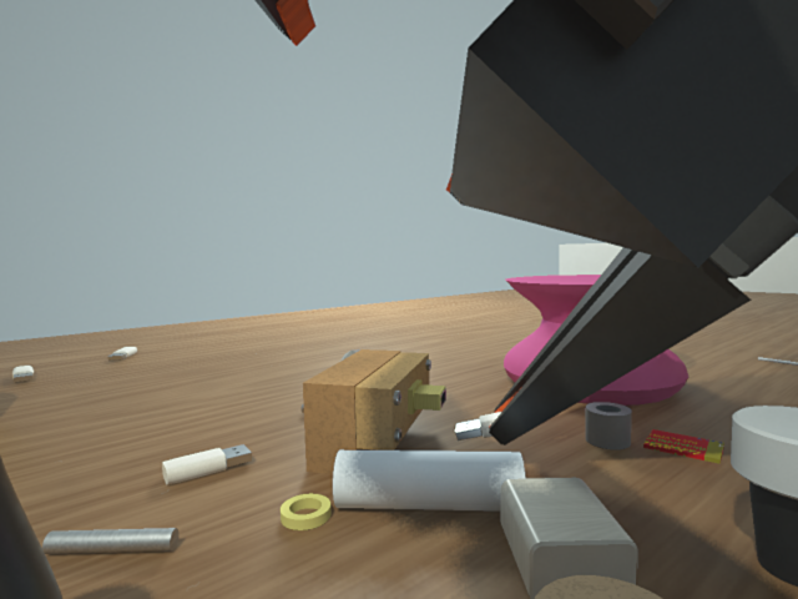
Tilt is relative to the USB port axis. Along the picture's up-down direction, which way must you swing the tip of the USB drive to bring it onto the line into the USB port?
Upward

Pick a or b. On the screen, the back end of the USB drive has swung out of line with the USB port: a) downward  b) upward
b

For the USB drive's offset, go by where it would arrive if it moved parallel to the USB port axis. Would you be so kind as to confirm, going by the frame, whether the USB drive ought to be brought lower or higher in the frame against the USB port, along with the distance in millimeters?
Higher, 15.7 mm
